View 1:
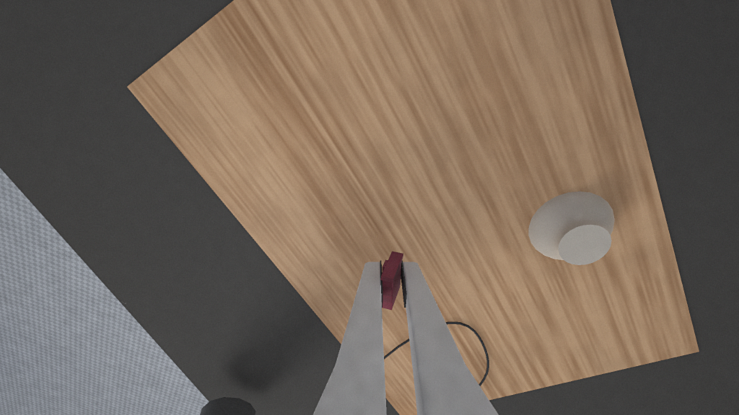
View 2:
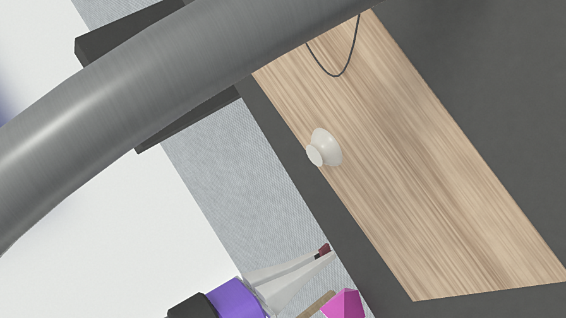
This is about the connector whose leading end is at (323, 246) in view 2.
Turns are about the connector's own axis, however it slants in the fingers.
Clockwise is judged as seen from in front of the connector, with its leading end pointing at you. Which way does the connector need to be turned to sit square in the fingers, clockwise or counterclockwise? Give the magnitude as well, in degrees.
clockwise, 18°
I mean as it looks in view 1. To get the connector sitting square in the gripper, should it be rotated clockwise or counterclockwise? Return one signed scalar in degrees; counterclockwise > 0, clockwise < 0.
18
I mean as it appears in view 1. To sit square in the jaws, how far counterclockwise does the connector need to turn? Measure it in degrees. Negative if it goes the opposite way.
18
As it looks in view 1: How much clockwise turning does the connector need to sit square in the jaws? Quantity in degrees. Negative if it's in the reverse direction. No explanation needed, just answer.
-18
